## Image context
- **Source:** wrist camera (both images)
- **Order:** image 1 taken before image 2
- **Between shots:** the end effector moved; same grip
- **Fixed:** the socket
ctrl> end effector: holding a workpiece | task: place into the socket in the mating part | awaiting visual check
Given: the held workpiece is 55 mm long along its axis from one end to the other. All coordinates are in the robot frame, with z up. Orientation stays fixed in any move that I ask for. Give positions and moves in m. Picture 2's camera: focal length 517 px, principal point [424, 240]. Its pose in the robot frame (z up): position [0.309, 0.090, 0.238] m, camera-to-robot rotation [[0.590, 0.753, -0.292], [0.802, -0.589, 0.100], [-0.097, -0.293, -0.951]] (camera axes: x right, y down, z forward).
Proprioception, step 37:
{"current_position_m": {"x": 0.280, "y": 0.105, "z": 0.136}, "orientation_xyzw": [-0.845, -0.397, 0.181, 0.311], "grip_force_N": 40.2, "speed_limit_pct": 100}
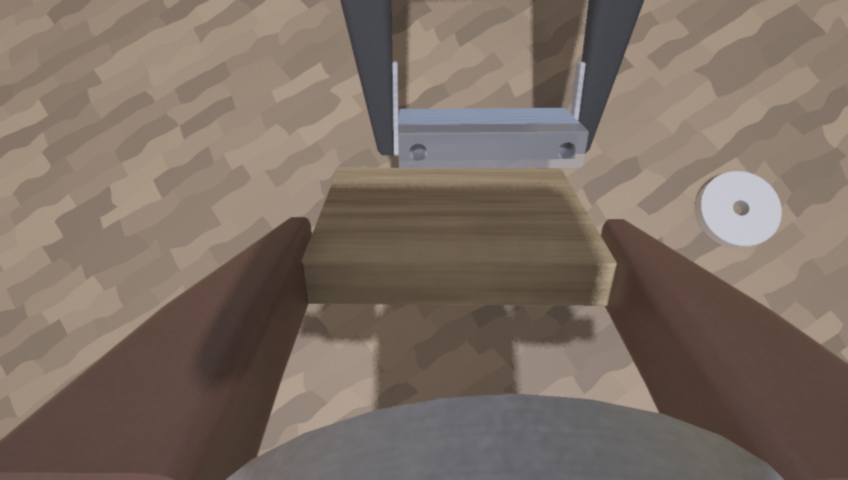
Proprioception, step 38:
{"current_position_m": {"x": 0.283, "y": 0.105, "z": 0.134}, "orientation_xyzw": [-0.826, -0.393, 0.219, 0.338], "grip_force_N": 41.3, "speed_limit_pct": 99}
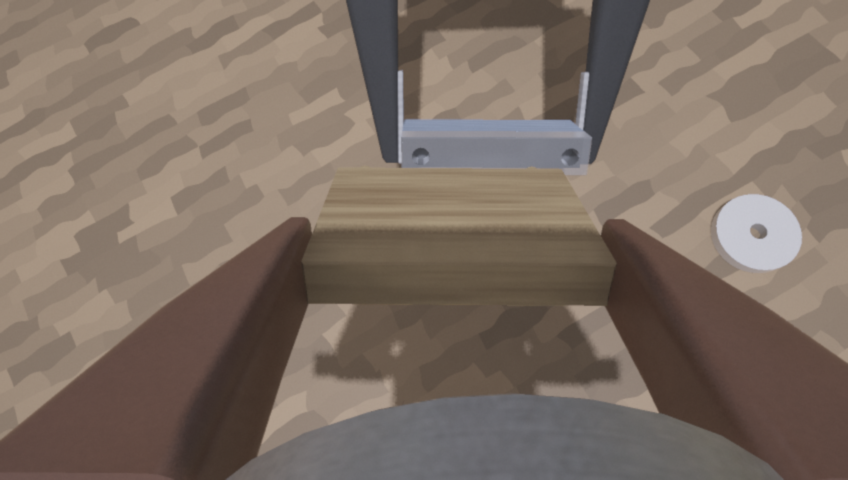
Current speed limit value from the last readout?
99%
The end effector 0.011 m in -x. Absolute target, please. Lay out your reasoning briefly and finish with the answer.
Now at {"x": 0.283, "y": 0.105, "z": 0.134}
Move by {"x": -0.011, "y": 0.000, "z": 0.000}
x: 0.283 - 0.011 = 0.272
y: 0.105 + 0.000 = 0.105
z: 0.134 + 0.000 = 0.134
So: {"x": 0.272, "y": 0.105, "z": 0.134}
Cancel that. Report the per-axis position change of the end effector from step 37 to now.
{"x": 0.003, "y": 0.000, "z": -0.002}
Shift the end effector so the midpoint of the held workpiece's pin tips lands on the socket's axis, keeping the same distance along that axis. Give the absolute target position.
{"x": 0.292, "y": 0.118, "z": 0.133}
